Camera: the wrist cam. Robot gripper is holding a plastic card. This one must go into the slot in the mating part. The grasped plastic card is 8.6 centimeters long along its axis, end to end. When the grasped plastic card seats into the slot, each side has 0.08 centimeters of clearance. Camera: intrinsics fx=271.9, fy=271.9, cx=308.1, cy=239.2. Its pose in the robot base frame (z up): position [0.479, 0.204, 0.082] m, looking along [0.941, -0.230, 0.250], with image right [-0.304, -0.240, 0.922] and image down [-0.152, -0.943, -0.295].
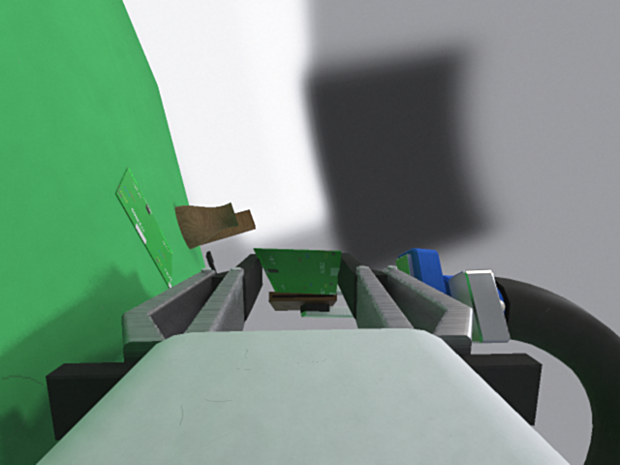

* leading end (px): x=305, y=293
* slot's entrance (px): x=302, y=296
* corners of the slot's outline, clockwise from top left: x=272, y=295, x=333, y=294, x=333, y=297, x=272, y=297
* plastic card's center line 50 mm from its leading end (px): x=301, y=271
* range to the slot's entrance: 25.2 cm
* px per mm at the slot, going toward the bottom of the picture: 1.1
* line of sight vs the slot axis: 10°
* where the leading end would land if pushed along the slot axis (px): x=305, y=294

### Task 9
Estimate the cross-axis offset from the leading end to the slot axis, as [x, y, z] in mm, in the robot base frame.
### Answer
[0.0, -0.5, -2.5]

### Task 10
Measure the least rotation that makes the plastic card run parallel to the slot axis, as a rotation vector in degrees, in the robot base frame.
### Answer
[0, 2, 8]

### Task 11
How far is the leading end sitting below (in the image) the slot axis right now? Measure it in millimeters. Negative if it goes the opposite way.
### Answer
-1.3

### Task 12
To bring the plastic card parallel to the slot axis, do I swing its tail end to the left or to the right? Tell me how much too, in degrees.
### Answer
right, 4°

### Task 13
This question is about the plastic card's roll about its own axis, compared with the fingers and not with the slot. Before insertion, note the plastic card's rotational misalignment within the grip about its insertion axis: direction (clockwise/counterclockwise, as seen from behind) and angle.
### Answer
Clockwise, 5°

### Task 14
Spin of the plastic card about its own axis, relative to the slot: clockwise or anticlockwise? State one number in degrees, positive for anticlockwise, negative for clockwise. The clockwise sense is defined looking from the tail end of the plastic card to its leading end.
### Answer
-4

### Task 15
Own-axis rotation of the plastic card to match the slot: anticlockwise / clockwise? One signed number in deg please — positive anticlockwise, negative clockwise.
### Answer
4

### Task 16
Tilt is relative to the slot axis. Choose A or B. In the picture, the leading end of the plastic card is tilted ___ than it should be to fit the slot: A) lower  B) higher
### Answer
A

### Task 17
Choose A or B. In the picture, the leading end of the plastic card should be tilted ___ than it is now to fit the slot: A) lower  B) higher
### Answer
B
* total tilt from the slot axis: 8°
